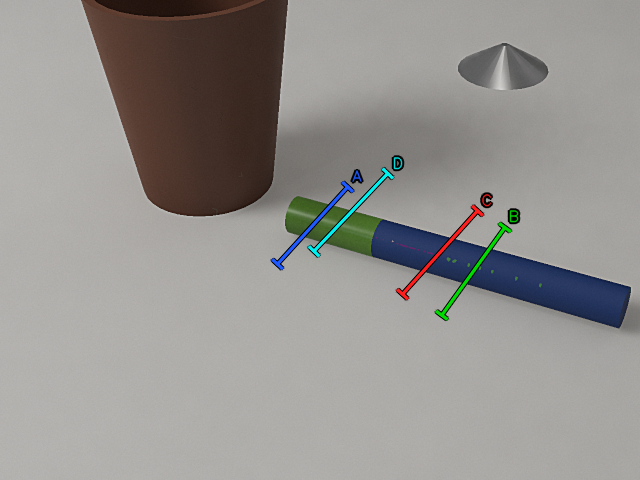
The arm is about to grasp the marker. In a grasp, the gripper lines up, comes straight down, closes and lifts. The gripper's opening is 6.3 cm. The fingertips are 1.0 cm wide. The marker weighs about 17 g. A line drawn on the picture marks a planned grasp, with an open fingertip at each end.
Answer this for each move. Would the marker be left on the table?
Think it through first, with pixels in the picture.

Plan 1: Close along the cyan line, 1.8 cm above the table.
Open fingertips: [313, 251] and [387, 173]
Way in: clear.
Between the pads: nothing. They close 0.2 cm short of it.
Answer: Yes
